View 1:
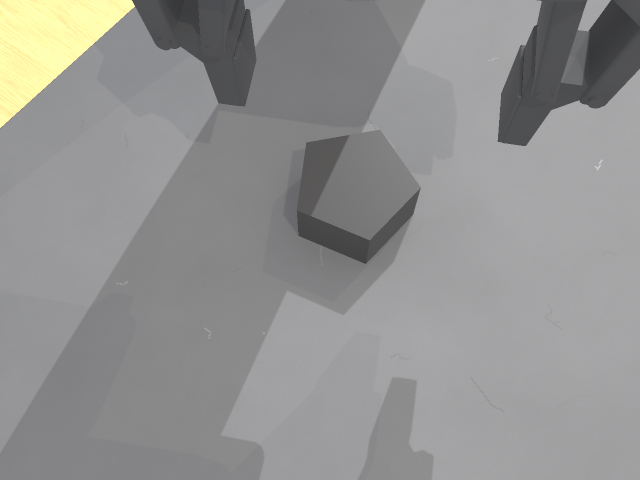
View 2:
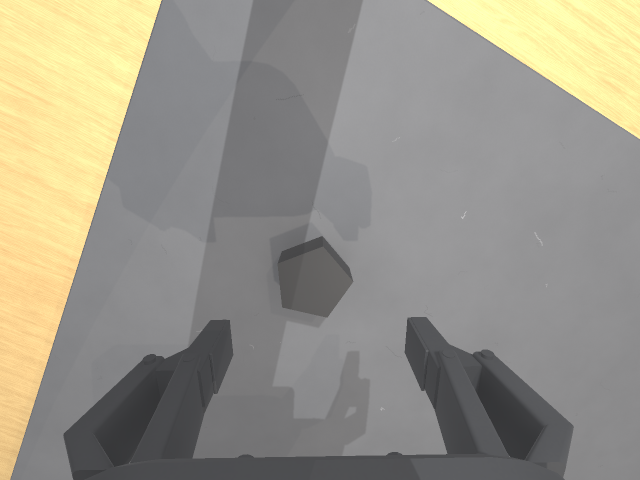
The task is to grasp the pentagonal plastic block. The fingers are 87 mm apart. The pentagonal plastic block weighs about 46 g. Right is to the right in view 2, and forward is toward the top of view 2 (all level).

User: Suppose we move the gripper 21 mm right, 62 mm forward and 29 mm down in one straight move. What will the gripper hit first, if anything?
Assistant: Nothing

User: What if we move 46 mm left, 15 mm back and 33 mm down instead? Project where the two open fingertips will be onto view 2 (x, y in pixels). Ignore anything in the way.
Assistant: [174, 326] and [315, 324]

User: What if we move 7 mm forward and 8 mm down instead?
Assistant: [234, 316] and [402, 314]
